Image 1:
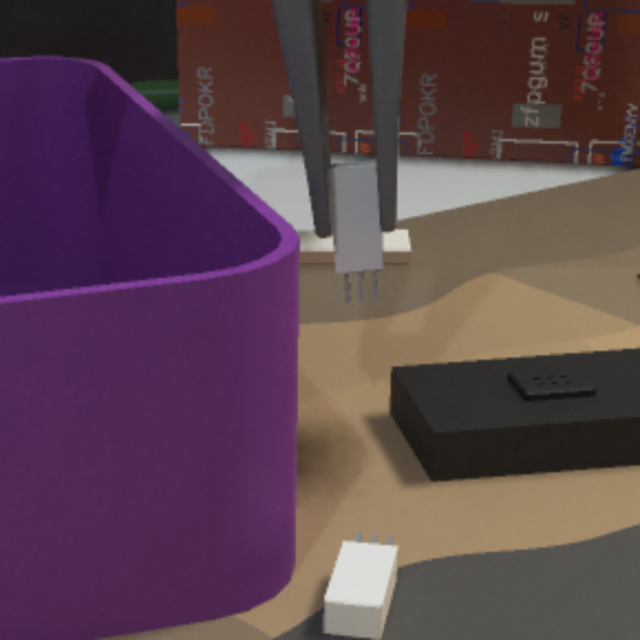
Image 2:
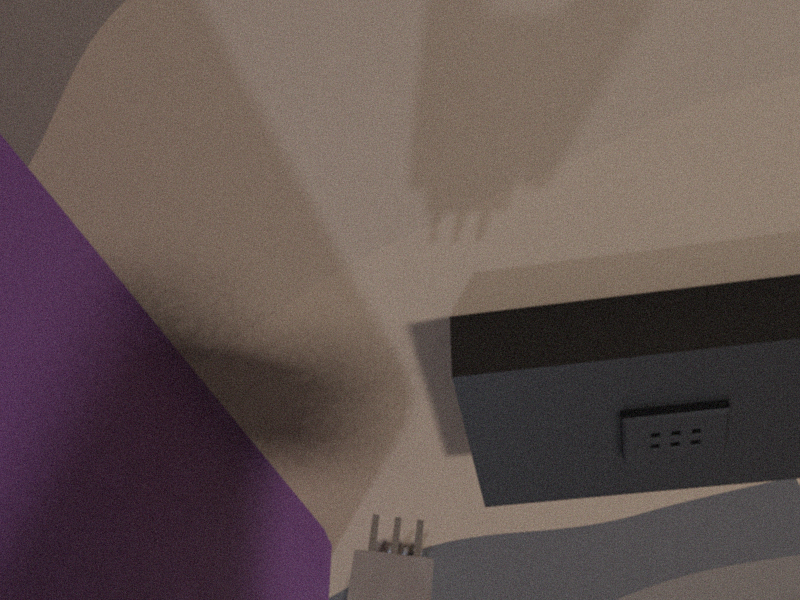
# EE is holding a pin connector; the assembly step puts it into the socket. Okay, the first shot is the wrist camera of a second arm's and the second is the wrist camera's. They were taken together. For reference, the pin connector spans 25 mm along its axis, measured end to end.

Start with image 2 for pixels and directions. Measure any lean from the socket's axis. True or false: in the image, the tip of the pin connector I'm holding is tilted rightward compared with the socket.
True
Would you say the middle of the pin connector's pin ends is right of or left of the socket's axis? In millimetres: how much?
left, 34 mm
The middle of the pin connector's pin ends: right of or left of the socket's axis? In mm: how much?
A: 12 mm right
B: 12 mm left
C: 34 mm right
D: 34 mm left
D
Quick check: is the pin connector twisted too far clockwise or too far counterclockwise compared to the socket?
clockwise
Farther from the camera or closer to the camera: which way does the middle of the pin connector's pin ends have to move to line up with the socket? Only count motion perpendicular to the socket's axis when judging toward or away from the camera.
farther
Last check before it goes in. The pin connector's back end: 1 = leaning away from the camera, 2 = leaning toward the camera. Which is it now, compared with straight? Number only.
2
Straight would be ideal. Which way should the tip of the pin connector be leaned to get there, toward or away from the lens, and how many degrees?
Toward the lens, 9°
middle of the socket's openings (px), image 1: [551, 379]
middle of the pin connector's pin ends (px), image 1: [361, 300]
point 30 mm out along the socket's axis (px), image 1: [567, 221]
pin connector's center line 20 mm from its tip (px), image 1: [355, 190]
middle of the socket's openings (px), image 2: [675, 439]
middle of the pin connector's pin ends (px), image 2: [397, 525]
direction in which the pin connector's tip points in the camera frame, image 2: [0.09, -0.64, 0.76]
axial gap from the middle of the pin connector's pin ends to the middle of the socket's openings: 14 mm
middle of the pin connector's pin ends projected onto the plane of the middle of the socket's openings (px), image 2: [398, 421]
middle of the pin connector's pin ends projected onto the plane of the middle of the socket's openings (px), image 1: [359, 372]
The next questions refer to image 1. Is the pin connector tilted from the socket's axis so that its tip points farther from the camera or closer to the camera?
closer
